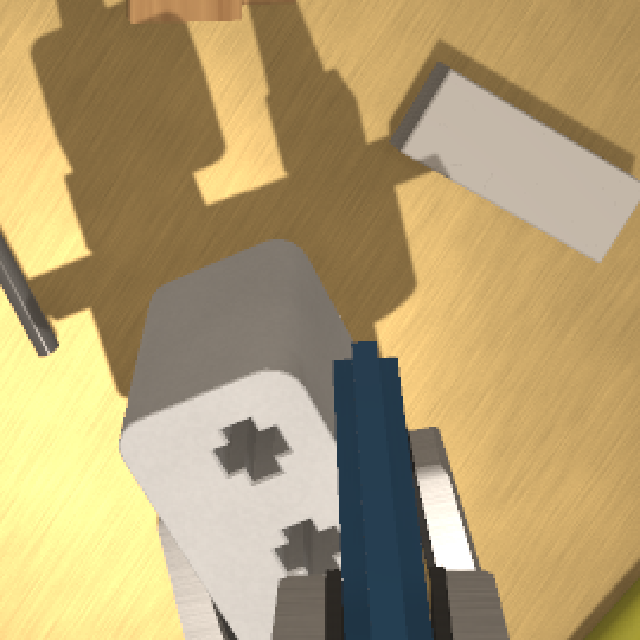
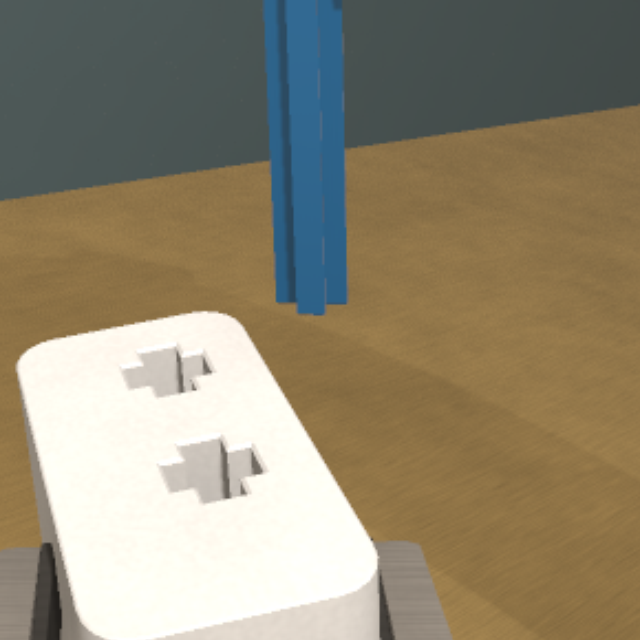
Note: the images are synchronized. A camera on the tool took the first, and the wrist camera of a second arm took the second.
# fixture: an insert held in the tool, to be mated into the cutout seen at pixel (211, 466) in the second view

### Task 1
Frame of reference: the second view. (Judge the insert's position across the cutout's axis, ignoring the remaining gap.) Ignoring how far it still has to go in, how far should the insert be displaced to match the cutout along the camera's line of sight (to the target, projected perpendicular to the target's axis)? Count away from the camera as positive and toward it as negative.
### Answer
-27.7 mm

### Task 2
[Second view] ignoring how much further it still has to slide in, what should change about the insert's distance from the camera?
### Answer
make it closer

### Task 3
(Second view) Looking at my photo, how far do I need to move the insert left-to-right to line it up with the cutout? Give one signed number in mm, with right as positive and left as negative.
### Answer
-11.3 mm

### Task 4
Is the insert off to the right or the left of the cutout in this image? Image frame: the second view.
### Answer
The right

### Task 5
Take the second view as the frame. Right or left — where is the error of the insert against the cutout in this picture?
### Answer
Right

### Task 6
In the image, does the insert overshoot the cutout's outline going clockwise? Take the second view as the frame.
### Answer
Yes.
